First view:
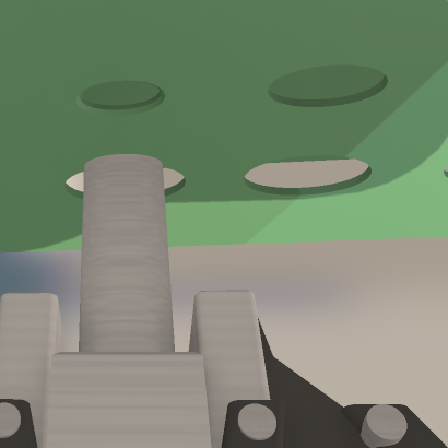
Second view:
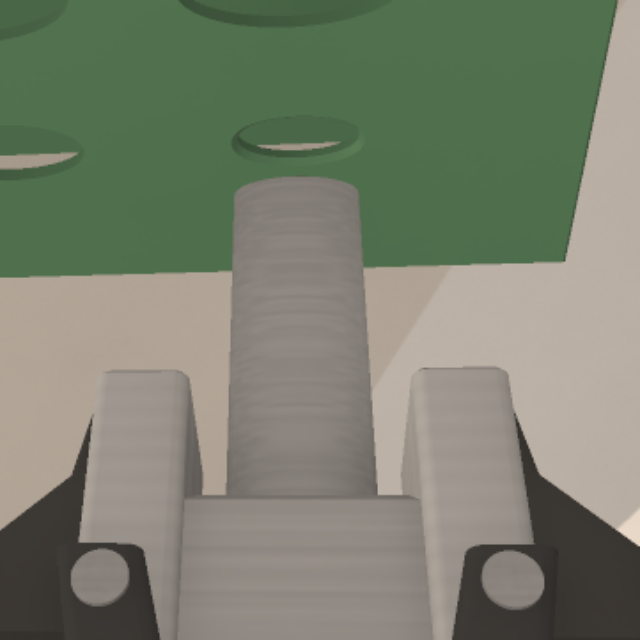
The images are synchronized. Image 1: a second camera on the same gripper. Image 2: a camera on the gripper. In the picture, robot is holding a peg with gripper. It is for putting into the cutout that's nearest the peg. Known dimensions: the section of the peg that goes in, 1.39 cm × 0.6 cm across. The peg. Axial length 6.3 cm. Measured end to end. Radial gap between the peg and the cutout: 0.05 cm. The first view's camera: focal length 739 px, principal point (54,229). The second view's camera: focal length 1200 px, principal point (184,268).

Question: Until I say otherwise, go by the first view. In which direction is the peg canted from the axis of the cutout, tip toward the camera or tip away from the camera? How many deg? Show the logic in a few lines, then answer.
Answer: If it were straight, the peg would be seen about 46° from end-on
It's seen about 45° from end-on
Its back end leans 46 - 45 = 1° toward the camera, so its tip points away from the camera
Answer: Away, 1°

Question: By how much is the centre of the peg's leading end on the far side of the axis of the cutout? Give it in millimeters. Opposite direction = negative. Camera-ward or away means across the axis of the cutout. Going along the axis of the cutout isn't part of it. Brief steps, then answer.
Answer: The first view: tip at (123,164), cutout at (120,98)
The second view: tip at (296,192), cutout at (297,141)
Let g be the gap along the axis, d the offset away from the first view's camera, and s the offset to the right in the first view
s ≈ 0.2 mm
In the first view it looks 11.6 mm out along the axis: 0.66 g + 0.76 d = 11.6
In the second view it looks 5.7 mm out along the axis: 0.69 g - 0.72 d + 0.01 s = 5.7
Solving: g = 12.7 mm, d = 4.2 mm
Answer: 4.2

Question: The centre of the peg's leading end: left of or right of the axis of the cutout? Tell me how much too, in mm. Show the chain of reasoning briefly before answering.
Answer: Tip at (123,164), cutout at (120,98)
Gap along the axis ≈ 12.7 mm
Pushed straight in, it lands at (121,115)
Its miss has a component of 1.2 px right
Scale that way ≈ 5.4 px/mm
Offset = 1.2 / 5.4 = 0.2 mm
Answer: Right, 0.2 mm
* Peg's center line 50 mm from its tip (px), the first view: (127,429)
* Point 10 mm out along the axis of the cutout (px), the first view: (121,136)
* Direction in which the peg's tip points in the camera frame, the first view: [0.05, -0.77, 0.64]
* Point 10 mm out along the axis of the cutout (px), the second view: (298,200)
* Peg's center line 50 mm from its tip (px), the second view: (303,616)
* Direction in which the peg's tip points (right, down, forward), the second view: [0.05, -0.77, 0.64]
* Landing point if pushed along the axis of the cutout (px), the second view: (295,115)

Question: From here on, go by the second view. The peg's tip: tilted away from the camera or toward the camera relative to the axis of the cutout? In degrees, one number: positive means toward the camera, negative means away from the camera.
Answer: 1
